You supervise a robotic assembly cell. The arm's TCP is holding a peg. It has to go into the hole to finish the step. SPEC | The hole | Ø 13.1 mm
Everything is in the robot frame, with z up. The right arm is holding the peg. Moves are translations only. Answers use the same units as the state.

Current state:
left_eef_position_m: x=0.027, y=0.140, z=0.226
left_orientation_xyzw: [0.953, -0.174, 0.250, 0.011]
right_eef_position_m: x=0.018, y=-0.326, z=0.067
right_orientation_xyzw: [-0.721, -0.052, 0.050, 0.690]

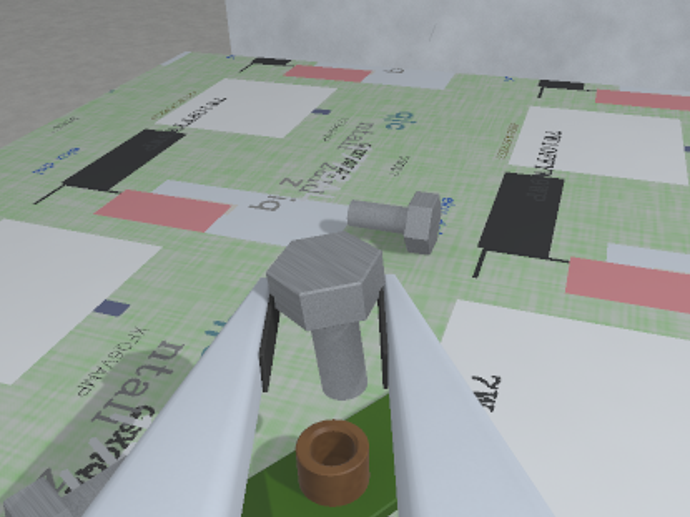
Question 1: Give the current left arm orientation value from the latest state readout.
[0.953, -0.174, 0.250, 0.011]

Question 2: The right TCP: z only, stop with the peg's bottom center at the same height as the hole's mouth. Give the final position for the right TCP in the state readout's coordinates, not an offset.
x=0.018, y=-0.326, z=0.046

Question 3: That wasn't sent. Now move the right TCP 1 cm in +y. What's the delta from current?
x=0.000, y=0.010, z=0.000
